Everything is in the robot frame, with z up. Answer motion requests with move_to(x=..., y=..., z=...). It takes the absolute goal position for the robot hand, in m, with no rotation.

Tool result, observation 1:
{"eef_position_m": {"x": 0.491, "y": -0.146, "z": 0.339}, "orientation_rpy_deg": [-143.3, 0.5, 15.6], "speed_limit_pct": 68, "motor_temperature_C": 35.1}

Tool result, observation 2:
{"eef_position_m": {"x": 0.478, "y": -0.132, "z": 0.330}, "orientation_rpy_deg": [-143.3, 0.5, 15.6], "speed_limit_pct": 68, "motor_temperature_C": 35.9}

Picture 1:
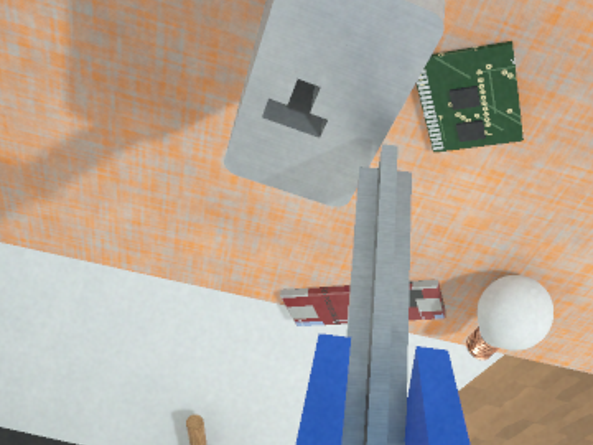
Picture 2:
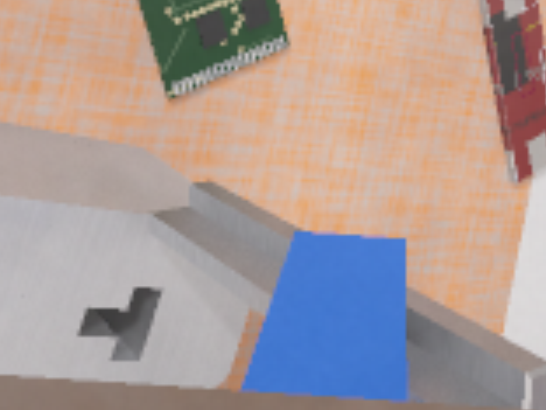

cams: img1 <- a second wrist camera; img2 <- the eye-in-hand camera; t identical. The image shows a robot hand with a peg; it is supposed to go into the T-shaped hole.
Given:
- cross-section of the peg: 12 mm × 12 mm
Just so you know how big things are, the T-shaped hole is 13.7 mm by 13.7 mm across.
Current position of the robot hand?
{"x": 0.478, "y": -0.132, "z": 0.330}

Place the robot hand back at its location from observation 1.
move_to(x=0.491, y=-0.146, z=0.339)
